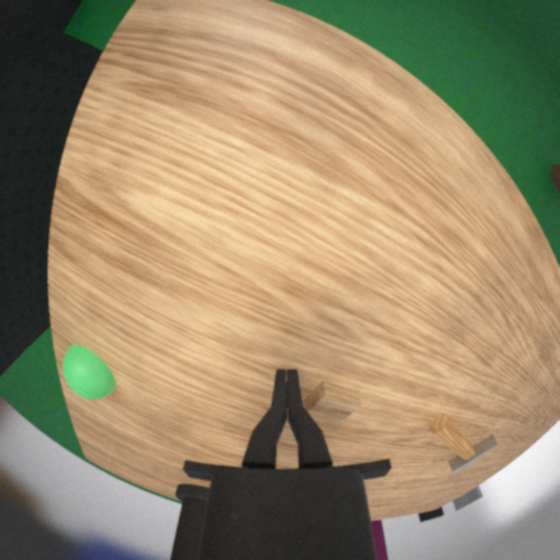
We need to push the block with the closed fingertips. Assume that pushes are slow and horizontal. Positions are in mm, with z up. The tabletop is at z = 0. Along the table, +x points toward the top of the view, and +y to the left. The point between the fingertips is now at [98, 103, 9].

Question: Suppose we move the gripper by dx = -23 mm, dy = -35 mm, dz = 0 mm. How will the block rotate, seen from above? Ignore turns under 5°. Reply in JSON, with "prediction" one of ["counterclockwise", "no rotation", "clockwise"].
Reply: {"prediction": "clockwise"}

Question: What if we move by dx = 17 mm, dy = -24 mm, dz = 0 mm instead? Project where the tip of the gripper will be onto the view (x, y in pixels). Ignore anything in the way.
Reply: [329, 357]
